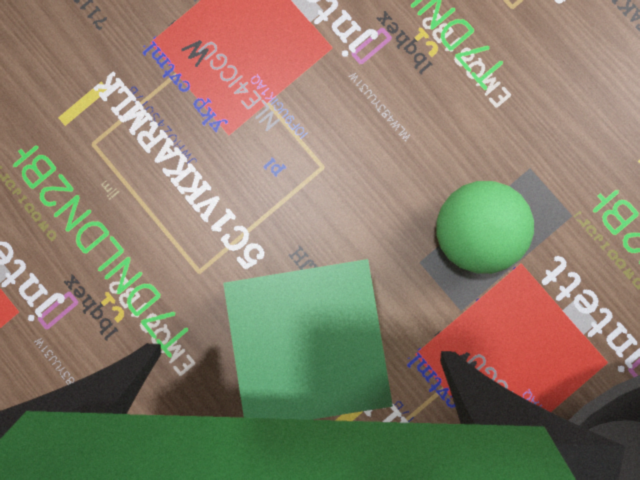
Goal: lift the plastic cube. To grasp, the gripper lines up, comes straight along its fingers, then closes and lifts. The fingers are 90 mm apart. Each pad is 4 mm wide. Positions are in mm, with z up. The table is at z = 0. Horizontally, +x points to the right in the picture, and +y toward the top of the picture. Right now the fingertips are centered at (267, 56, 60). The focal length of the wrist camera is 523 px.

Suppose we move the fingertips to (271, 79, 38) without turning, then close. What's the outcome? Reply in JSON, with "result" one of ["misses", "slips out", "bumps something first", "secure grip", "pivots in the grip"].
{"result": "secure grip"}

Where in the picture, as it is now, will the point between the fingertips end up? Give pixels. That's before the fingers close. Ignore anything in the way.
(314, 278)

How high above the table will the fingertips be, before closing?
38 mm

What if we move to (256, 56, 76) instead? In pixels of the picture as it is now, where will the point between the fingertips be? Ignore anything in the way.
(258, 360)

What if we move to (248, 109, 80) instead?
(230, 176)

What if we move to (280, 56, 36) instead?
(339, 341)

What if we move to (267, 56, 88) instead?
(293, 368)
